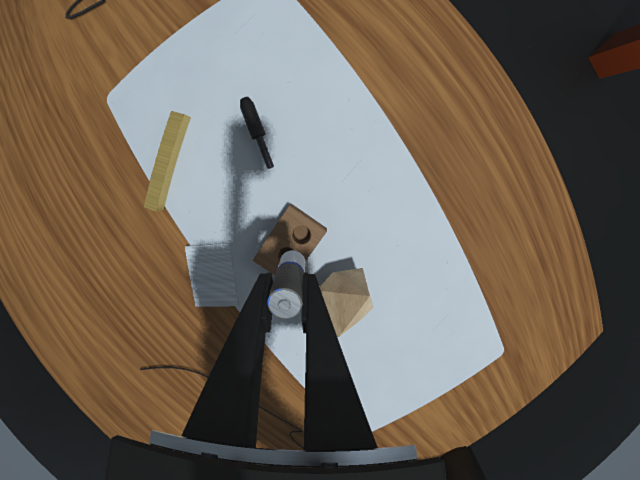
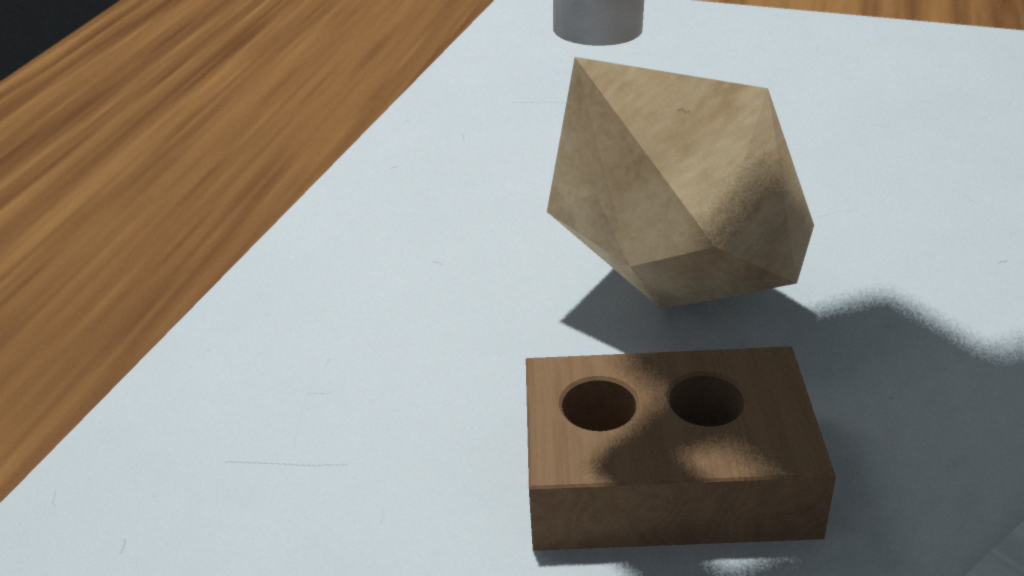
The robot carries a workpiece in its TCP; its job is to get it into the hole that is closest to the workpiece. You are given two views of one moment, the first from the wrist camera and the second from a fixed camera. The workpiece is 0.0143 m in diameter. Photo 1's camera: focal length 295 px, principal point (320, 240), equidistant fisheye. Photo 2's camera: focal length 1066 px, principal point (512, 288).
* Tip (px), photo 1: (292, 262)
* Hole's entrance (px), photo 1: (301, 235)
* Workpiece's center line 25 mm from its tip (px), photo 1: (289, 280)
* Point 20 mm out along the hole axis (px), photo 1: (299, 240)
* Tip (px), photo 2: (597, 31)
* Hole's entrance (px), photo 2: (599, 402)
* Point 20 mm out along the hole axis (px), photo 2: (598, 326)
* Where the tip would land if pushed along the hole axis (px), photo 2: (599, 402)
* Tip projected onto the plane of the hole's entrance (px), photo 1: (301, 235)
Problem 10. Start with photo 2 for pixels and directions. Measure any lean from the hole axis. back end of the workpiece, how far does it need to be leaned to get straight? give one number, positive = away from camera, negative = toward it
-3.4°
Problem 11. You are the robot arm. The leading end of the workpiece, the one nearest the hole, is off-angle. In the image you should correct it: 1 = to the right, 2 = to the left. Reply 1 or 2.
1
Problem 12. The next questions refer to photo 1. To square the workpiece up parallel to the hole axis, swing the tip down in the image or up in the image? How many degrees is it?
3.9° down
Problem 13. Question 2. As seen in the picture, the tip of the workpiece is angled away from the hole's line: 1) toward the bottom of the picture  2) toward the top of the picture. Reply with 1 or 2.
2
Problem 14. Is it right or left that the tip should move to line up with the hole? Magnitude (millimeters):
0.0 mm
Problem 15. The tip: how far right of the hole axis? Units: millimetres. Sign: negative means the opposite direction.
0.0
